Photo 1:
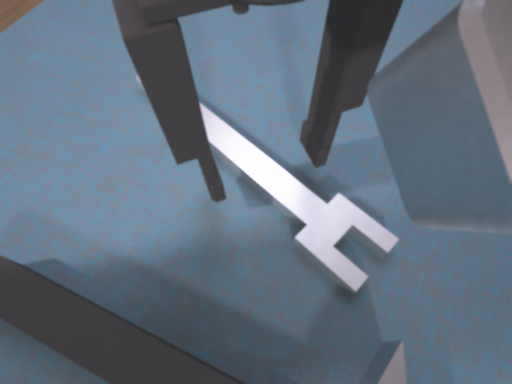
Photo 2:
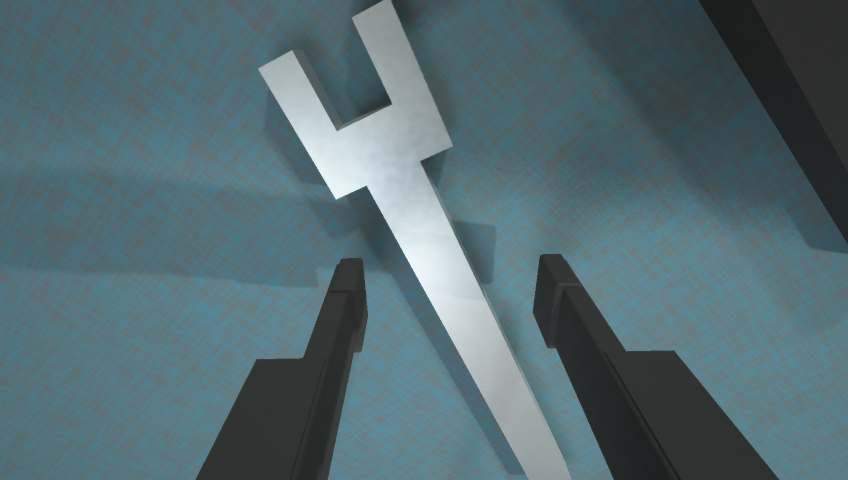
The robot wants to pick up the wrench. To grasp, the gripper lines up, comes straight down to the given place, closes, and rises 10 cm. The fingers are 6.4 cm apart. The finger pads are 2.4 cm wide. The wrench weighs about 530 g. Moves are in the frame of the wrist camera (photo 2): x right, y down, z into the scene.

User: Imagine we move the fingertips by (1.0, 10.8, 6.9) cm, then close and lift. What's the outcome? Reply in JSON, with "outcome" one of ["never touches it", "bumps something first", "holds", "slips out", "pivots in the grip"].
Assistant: {"outcome": "bumps something first"}

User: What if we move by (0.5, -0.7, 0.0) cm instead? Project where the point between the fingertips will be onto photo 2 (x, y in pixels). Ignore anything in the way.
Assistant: (463, 268)
